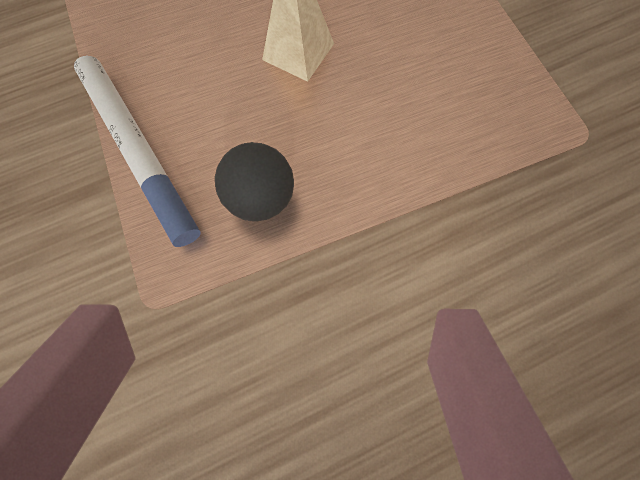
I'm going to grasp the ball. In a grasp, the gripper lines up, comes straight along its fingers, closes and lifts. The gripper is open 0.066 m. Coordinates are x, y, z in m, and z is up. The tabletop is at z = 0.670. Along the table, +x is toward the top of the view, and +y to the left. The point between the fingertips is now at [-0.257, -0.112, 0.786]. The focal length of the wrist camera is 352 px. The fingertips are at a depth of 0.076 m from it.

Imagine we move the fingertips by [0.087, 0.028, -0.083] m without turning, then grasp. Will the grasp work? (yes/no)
yes

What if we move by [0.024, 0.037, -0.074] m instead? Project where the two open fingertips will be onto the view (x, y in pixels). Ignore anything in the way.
[144, 282] and [293, 283]

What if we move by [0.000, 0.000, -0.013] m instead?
[156, 334] and [416, 338]
